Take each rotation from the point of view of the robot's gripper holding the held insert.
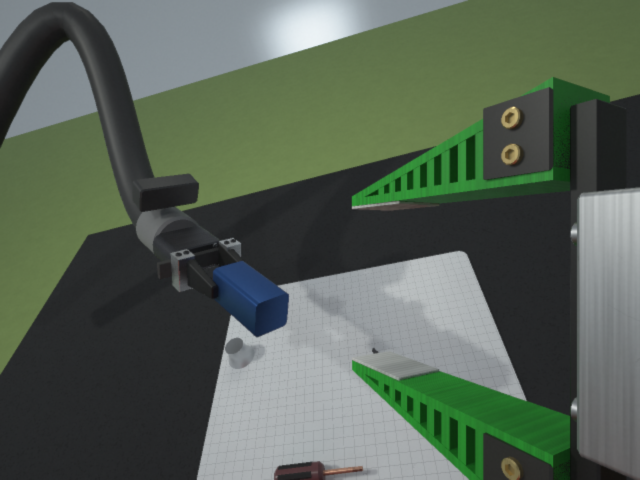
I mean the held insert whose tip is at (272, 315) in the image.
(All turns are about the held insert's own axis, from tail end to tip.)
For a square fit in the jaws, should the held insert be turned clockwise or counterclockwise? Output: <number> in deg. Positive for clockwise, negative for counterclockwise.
+1
